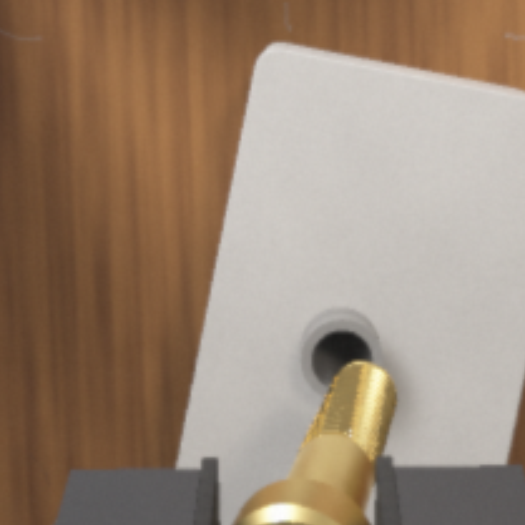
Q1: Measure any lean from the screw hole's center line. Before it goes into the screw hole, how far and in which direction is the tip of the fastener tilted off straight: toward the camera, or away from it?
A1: 2.1° away from the camera
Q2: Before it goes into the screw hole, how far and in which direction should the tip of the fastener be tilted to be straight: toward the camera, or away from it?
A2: 2.1° toward the camera
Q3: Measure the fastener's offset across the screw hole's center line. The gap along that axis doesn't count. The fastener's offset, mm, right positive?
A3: 2.6 mm
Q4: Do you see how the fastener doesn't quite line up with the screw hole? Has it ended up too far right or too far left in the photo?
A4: It's ended up too far right.
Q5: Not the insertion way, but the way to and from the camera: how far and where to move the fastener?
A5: 3.6 mm farther from the camera
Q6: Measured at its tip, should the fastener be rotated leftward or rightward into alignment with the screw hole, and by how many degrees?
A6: Leftward, 10.9°
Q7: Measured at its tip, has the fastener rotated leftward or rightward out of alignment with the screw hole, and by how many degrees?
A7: Rightward, 10.9°
